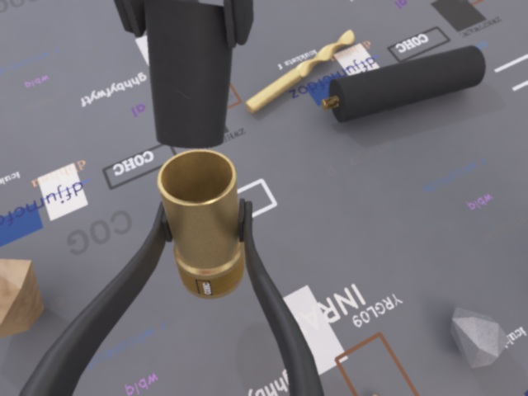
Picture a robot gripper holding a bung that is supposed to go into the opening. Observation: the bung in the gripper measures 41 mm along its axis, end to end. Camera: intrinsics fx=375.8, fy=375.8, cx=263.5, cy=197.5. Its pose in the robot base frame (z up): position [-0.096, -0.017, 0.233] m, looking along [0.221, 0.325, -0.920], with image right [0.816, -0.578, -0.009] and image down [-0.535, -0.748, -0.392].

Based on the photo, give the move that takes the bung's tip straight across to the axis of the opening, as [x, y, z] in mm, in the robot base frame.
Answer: [-0.7, -2.2, 0.7]

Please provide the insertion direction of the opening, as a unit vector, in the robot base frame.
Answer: [-0.20, -0.25, -0.95]

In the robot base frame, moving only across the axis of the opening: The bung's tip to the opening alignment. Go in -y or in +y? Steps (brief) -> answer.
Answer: Move right ≈ 0.2 mm, along [0.92, -0.39, -0.10]
Move away from the camera ≈ -2.4 mm, along [0.34, 0.89, -0.30]
y: 0.2 × -0.39 + -2.4 × 0.89 = -2.2 mm
Final answer: -y

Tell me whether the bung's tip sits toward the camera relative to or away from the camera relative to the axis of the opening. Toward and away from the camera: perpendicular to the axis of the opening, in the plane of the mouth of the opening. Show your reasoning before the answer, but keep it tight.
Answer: Tip at x=190, y=139, opening at x=197, y=174
Gap along the axis ≈ 14.8 mm
Pushed straight in, it lands at x=195, y=170
Its miss has a component of 4.5 px away from the camera
Scale that way ≈ 1.87 px/mm
Offset = 4.5 / 1.87 = 2.4 mm
Final answer: Away

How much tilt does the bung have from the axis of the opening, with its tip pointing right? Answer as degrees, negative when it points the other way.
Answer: -9

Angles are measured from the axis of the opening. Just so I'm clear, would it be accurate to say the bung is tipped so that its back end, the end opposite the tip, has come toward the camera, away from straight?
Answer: No

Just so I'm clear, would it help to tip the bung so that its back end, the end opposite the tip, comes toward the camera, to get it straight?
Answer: Yes

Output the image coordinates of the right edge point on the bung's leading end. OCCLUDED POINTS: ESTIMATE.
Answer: x=223, y=140

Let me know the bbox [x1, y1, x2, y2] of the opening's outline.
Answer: [160, 151, 232, 201]

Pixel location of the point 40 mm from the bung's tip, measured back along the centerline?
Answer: x=191, y=10

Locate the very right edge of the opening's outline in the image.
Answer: x=232, y=169

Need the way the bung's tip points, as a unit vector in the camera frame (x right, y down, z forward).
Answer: [-0.08, 0.92, 0.38]

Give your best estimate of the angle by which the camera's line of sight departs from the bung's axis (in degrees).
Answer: 76°
